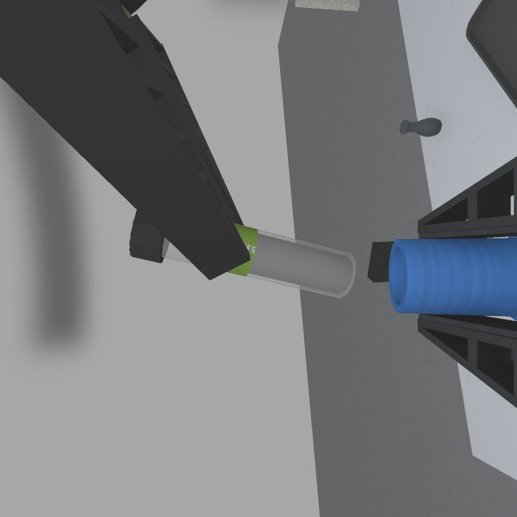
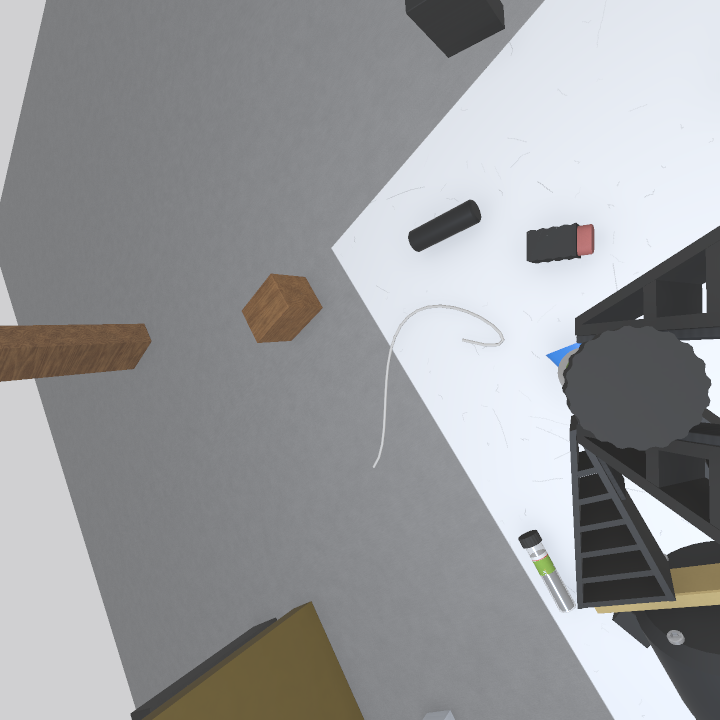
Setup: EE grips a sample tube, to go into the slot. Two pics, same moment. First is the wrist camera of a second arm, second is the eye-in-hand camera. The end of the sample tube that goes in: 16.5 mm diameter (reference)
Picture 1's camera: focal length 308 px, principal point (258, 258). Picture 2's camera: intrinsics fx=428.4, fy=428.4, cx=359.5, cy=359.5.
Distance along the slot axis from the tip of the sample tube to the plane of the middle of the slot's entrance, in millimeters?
14.5 mm

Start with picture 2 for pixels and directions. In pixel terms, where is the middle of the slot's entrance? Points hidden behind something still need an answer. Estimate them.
(615, 413)

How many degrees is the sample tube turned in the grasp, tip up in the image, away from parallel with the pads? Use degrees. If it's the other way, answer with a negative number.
0.0

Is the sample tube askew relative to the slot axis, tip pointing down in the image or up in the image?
Up

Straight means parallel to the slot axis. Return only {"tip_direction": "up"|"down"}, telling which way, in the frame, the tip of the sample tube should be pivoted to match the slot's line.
{"tip_direction": "down"}

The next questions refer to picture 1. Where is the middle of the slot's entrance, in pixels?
(396, 275)

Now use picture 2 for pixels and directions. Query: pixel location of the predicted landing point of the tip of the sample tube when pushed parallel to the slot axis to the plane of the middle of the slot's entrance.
(598, 381)

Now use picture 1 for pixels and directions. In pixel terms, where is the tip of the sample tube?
(345, 276)

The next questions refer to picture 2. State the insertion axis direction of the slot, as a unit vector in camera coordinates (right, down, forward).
[0.67, 0.24, 0.71]

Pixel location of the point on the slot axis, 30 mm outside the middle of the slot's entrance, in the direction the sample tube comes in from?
(588, 396)

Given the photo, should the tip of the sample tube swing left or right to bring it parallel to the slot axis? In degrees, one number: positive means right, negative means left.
+17.5

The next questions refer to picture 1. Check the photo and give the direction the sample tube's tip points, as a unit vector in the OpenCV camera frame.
[0.96, 0.23, 0.18]

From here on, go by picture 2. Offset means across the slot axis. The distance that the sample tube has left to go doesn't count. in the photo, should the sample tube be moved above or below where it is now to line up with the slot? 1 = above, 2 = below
2

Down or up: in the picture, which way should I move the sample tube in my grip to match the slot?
down

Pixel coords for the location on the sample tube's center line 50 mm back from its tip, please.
(611, 380)

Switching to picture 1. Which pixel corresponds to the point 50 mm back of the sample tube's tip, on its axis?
(209, 242)

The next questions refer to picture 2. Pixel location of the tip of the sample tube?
(585, 372)

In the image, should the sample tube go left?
No

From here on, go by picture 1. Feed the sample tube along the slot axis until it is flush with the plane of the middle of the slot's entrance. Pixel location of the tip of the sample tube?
(388, 276)

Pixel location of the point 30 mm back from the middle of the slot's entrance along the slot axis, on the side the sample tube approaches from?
(300, 274)

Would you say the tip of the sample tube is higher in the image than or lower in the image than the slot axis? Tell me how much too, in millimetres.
Lower, 0.2 mm
